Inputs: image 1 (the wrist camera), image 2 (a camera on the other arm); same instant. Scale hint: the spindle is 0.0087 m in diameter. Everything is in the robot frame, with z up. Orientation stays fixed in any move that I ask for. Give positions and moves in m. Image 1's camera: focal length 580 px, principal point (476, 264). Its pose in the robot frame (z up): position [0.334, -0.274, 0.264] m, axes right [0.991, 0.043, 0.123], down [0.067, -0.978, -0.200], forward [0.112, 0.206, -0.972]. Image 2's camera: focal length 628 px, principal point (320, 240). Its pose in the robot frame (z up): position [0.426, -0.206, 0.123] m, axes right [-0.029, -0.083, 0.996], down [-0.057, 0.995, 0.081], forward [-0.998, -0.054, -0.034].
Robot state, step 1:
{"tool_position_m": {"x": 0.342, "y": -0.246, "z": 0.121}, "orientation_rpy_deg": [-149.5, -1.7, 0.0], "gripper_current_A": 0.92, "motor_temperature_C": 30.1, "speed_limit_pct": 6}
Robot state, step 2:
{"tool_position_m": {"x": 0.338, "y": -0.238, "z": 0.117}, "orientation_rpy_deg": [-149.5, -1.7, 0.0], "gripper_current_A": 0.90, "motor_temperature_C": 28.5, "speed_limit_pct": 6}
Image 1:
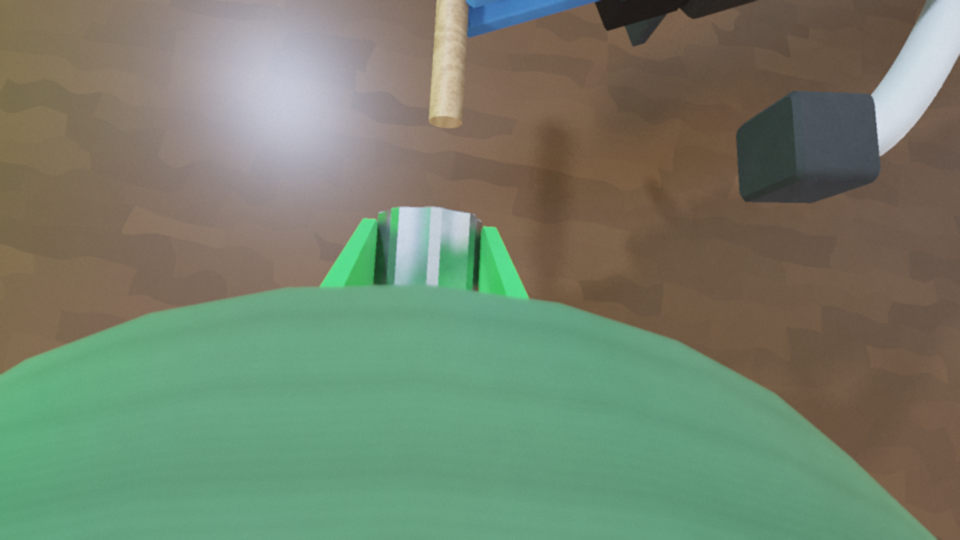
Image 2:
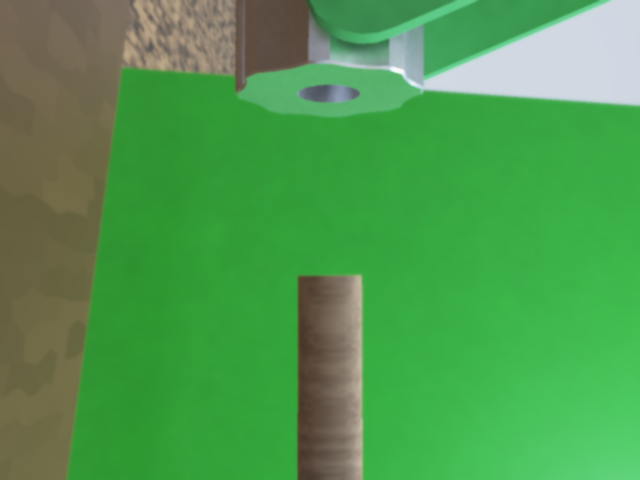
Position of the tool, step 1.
{"x": 0.342, "y": -0.246, "z": 0.121}
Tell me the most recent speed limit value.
6%
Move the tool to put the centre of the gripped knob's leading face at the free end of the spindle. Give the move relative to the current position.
{"x": 0.002, "y": 0.026, "z": 0.002}
